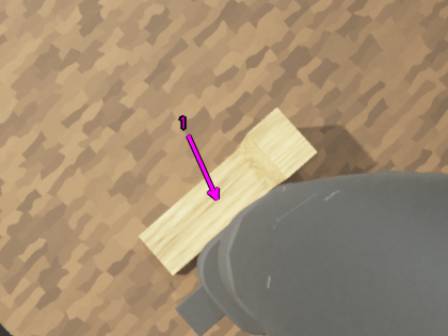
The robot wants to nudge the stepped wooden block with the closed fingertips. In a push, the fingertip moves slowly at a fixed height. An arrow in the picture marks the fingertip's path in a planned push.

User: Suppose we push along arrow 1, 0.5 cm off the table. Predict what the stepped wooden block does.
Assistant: It slides, and turns counterclockwise by about 25° (seen from above).
